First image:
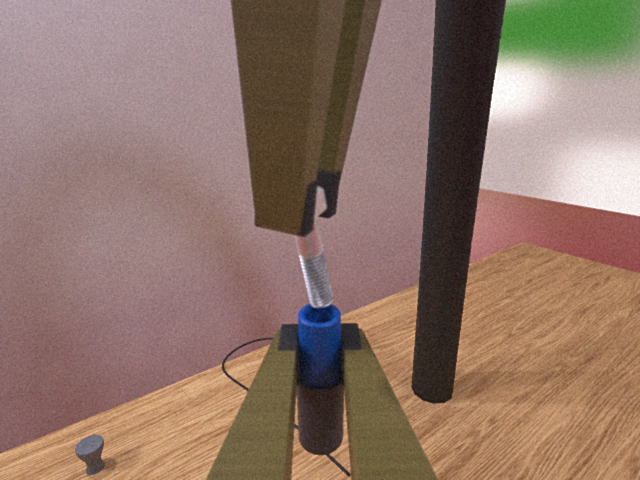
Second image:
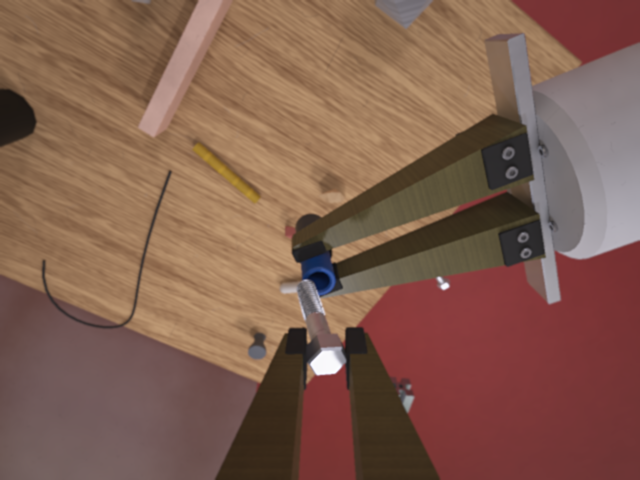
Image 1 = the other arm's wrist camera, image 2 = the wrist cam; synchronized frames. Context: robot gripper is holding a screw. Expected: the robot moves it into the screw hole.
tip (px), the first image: (321, 300)
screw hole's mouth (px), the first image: (319, 313)
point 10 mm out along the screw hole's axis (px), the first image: (319, 286)
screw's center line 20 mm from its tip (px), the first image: (310, 250)
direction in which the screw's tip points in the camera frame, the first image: [0.17, 0.86, 0.48]
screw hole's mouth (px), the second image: (318, 282)
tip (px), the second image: (305, 286)
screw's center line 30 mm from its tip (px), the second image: (322, 340)
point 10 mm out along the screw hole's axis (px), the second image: (320, 295)
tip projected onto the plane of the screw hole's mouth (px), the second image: (305, 285)
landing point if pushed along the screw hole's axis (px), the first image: (321, 303)
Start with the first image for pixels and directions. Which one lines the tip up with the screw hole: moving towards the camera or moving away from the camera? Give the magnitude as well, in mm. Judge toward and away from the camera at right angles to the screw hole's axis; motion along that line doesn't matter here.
towards, 6 mm
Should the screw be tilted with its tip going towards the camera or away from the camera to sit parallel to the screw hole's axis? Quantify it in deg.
towards, 5°
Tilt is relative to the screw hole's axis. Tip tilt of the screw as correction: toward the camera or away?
As correction, the tip should be tilted 5° toward the camera.
